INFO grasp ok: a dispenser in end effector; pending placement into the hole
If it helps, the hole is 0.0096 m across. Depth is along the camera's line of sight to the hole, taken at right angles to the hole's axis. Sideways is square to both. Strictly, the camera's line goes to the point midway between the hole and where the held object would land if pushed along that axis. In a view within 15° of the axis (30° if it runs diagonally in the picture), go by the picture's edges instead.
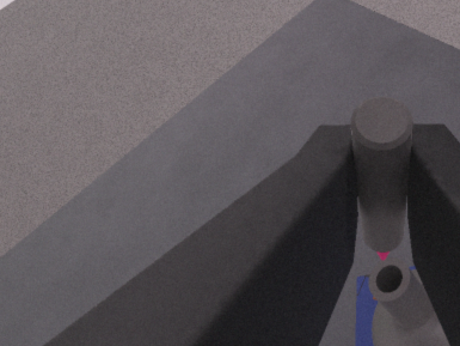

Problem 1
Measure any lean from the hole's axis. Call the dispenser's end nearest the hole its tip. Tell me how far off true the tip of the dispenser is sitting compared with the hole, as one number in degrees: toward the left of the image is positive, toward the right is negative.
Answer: 10.2°
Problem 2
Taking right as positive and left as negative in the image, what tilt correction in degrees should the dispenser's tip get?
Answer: 10.2°
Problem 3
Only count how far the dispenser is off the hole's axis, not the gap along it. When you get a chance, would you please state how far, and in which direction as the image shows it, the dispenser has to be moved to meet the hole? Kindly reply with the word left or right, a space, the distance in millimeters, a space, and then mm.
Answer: left 2.8 mm
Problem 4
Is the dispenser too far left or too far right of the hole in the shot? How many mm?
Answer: Right, 2.8 mm
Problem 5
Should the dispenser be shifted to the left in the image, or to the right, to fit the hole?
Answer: It should be shifted to the left.
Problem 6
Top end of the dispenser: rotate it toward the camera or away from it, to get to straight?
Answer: Away
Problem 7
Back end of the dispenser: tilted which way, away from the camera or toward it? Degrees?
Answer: Toward the camera, 21.6°
